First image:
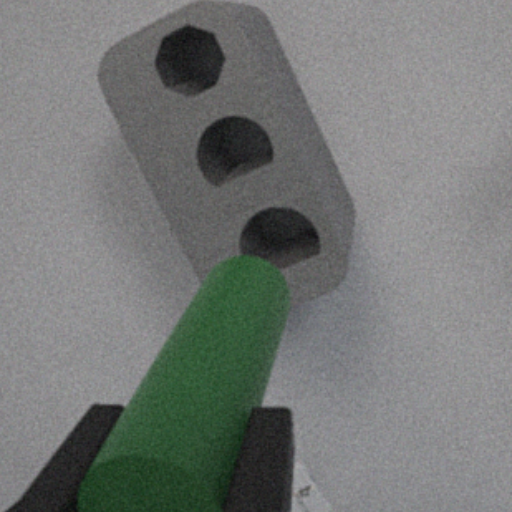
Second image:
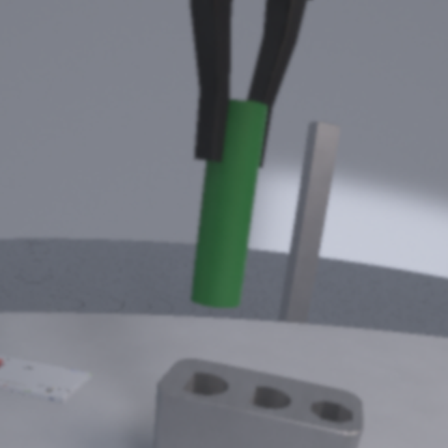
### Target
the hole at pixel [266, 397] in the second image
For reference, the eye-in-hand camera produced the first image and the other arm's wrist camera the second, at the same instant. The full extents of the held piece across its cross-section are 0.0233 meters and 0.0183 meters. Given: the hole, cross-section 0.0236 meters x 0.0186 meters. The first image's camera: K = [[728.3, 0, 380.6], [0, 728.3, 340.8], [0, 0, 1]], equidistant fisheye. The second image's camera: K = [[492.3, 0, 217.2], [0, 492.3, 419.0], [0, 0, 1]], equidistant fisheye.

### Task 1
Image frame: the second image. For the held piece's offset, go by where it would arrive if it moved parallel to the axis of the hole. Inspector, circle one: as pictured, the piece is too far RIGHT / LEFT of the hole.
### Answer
Left
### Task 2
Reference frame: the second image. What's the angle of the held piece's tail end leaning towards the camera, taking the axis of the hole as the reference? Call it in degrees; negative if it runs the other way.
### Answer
0
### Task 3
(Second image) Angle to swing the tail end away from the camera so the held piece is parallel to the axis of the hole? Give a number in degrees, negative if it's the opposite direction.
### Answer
0
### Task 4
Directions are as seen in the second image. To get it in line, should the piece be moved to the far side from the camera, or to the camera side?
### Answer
To the camera side, 8.2 mm.
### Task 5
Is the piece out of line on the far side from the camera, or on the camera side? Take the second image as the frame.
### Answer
On the far side from the camera, 8.2 mm.
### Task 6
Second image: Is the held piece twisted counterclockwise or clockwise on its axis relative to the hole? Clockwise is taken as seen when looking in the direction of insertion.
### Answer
clockwise
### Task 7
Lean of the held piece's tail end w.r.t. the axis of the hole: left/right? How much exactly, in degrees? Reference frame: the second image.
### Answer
0°
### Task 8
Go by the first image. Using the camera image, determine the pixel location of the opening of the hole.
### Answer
(234, 154)
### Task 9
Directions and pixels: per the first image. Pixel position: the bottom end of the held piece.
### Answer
(246, 298)
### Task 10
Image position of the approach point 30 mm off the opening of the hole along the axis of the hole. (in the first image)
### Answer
(212, 175)
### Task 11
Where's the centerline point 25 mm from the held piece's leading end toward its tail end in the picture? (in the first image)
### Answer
(227, 339)
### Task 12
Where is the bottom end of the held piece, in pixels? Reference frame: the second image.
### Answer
(214, 300)
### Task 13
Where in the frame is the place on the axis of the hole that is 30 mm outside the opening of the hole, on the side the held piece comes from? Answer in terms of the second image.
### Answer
(277, 337)
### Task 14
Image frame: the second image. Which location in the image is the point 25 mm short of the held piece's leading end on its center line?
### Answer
(221, 247)
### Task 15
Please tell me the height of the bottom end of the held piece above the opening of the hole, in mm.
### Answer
40.7
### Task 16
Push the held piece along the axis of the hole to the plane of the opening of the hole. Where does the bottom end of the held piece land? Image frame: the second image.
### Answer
(205, 380)
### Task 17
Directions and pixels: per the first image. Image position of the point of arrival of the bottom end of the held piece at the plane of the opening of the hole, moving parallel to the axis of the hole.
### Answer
(268, 250)
